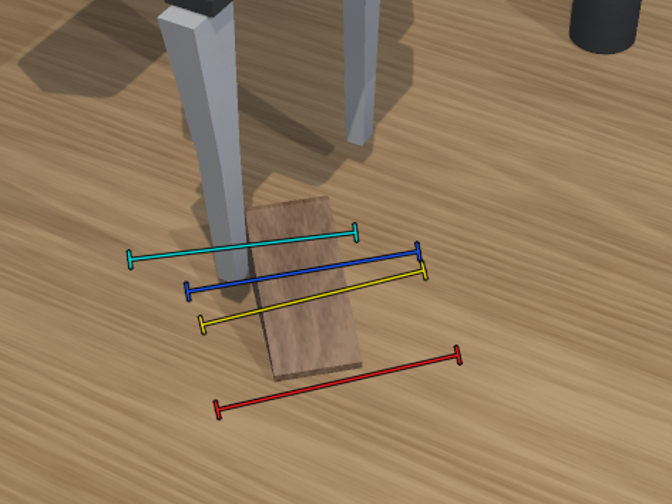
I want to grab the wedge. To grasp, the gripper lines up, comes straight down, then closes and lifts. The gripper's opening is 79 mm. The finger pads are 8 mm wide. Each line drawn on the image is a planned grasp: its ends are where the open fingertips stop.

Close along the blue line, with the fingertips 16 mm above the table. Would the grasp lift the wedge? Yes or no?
Yes
